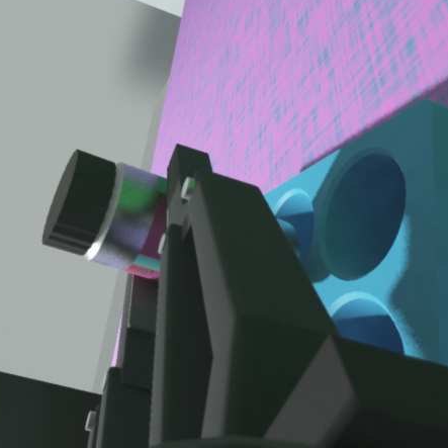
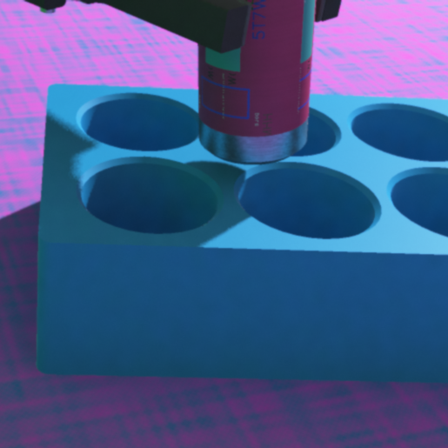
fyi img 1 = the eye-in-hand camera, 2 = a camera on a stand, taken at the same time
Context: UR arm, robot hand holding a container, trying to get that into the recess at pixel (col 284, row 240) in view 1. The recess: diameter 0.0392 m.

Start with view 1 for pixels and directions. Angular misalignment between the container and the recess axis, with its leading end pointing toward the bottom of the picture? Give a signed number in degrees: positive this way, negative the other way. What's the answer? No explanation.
1
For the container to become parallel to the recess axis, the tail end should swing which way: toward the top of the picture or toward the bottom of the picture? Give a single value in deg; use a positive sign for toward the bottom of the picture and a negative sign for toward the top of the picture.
1
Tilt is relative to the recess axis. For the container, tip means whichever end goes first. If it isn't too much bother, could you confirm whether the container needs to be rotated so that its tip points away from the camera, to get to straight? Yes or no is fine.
No
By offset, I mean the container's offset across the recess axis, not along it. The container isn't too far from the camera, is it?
No, it isn't.
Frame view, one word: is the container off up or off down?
down
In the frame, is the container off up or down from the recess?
down
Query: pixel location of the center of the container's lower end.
[276, 266]
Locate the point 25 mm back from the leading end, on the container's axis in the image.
[213, 245]
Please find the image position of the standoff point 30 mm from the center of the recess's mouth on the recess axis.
[213, 218]
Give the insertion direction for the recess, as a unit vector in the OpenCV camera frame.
[0.93, 0.31, 0.18]
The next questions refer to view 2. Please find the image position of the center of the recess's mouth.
[306, 197]
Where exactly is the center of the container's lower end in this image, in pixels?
[252, 142]
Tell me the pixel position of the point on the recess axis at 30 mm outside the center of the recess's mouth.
[327, 102]
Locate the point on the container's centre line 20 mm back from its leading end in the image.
[253, 79]
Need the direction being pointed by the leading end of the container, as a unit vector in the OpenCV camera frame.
[0.07, 0.83, 0.55]
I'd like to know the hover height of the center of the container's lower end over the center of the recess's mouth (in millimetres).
9.3 mm
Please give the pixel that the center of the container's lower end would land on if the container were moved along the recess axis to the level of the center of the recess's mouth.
[247, 169]
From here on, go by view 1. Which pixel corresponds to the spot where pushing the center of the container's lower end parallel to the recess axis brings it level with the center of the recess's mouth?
[300, 273]
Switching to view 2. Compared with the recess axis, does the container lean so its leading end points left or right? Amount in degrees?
right, 7°
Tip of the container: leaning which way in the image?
Right
